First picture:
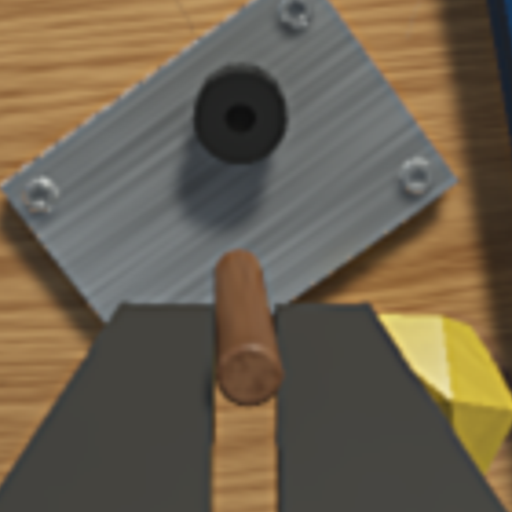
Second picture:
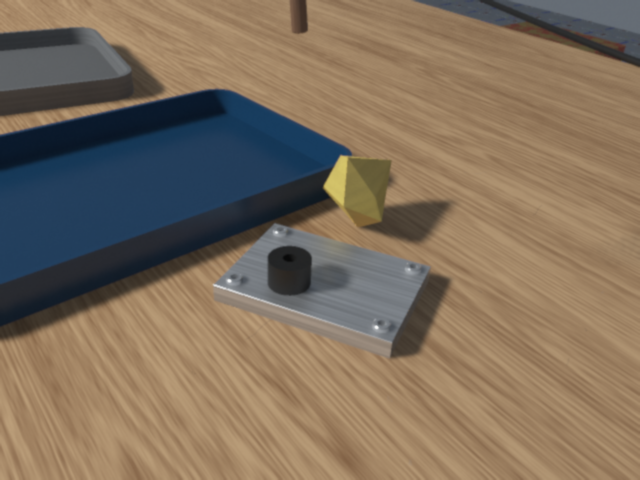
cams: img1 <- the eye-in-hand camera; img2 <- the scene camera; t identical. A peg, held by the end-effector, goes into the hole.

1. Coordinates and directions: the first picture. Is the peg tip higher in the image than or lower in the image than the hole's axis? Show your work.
Leading end at (238, 271), hole at (240, 118)
Gap along the axis ≈ 77.2 mm
Pushed straight in, it lands at (240, 128)
Its miss has a component of 9.9 px down in the image
Scale that way ≈ 5.99 px/mm
Offset = 9.9 / 5.99 = 1.7 mm
So: Lower
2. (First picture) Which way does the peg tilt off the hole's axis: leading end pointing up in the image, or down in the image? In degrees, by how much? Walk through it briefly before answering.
Leading end at (238, 271)
30 mm back along its center line: (247, 361)
If it were straight, that would be at (235, 394)
The difference has a component of 33.2 px up in the image
At about 12.43 px/mm, that's 33.2 / 12.43 = 2.7 mm
Its rear end leans asin(2.7 / 30) = 5° that way, so its leading end points down in the image
So: Down, 5°
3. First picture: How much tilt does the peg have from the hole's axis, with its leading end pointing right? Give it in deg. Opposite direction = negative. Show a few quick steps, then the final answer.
Leading end at (238, 271)
30 mm back along its center line: (247, 361)
If it were straight, that would be at (235, 394)
The difference has a component of 12.1 px right
At about 13.71 px/mm, that's 12.1 / 13.71 = 0.9 mm
Its rear end leans asin(0.9 / 30) = 2° that way, so its leading end points left
So: -2
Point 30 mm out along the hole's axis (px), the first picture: (239, 156)
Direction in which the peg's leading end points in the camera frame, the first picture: [-0.03, -0.01, 1.00]
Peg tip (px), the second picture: (299, 31)
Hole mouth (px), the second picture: (289, 257)
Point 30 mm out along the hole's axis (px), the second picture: (291, 181)
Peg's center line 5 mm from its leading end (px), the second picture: (298, 13)
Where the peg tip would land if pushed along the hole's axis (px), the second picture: (293, 256)
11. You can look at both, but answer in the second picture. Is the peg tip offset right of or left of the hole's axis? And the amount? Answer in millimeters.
Right, 1.4 mm
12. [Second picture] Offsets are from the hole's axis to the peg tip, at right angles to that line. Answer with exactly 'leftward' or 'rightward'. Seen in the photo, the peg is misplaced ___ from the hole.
rightward
